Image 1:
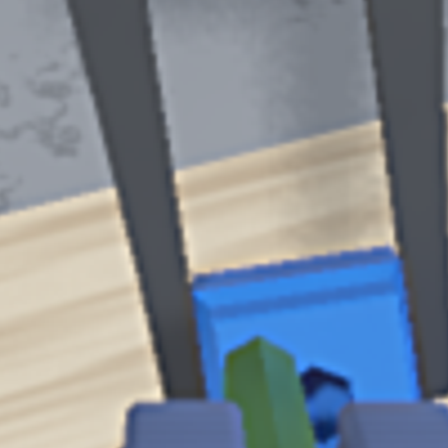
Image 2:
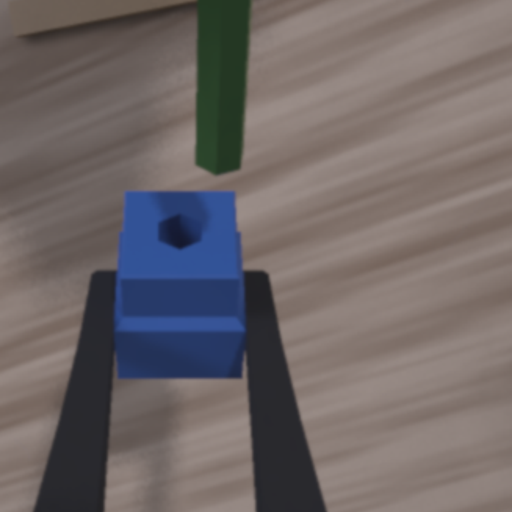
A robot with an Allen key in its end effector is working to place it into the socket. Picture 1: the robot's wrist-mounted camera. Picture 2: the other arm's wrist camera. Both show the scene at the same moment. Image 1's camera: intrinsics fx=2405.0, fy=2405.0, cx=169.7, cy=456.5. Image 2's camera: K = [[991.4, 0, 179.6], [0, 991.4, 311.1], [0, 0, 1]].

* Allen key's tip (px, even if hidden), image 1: x=258, y=373
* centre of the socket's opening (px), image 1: x=317, y=404
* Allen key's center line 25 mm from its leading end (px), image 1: x=269, y=441
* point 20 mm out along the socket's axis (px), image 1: x=330, y=447
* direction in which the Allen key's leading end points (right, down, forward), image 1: [0.00, -0.25, 0.97]
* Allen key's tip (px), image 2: x=219, y=161
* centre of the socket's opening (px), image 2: x=180, y=231
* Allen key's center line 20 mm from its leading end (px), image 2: x=224, y=32
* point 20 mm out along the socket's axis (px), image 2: x=180, y=132
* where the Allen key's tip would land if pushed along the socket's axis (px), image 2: x=215, y=268
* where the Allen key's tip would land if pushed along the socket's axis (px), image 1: x=251, y=334
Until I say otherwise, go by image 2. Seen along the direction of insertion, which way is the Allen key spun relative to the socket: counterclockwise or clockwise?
It's spun clockwise.
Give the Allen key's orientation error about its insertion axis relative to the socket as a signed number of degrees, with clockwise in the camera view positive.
9°
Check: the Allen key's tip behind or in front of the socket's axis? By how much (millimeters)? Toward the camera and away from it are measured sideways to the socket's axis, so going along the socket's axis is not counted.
in front, 7.7 mm
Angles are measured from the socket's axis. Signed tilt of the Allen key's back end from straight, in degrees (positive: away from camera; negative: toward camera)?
+2°
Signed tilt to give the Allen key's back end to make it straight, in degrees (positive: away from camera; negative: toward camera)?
-2°
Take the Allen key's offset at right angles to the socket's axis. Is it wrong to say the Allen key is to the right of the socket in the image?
No
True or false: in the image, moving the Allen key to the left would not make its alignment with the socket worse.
True
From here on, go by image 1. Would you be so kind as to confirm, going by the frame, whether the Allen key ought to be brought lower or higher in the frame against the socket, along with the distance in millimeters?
Lower, 6.9 mm
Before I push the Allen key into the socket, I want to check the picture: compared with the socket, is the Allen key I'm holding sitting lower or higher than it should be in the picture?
higher
